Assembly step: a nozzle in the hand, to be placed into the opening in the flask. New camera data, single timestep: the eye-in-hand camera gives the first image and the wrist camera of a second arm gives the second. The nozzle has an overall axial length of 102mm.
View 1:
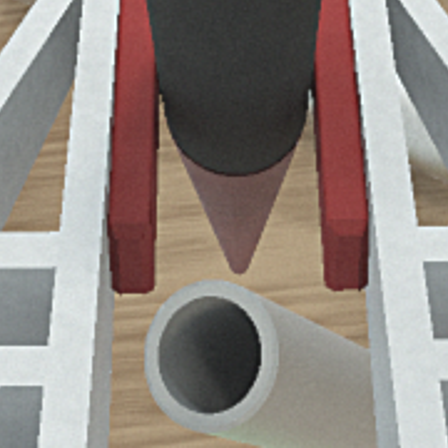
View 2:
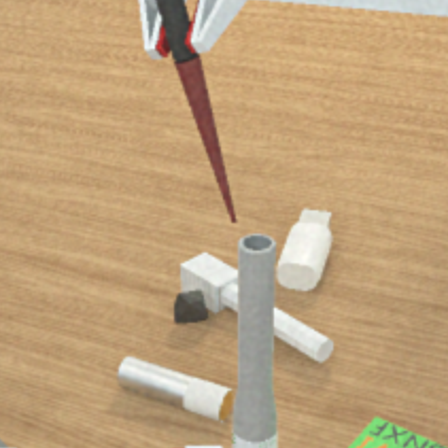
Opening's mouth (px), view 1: (209, 354)
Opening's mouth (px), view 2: (257, 242)
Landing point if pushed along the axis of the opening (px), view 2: (234, 247)
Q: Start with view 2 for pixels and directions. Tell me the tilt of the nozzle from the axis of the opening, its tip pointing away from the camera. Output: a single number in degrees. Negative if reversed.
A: -5.8
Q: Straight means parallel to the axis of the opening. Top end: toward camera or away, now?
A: away
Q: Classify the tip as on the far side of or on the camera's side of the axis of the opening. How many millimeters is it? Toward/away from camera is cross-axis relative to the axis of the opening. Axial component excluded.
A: Camera's side, 3 mm
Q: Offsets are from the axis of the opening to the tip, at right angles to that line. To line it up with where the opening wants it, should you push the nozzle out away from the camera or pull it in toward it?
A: Push out
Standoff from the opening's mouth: 9 mm
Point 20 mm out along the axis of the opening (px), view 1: (132, 326)
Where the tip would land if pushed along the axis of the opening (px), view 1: (269, 280)
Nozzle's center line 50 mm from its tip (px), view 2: (190, 72)
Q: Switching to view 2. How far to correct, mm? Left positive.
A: -7 mm
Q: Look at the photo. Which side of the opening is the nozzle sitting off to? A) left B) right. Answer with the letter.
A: A
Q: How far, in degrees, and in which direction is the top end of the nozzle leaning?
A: 14.6° to the left
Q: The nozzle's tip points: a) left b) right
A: b
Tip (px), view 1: (239, 264)
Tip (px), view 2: (234, 222)
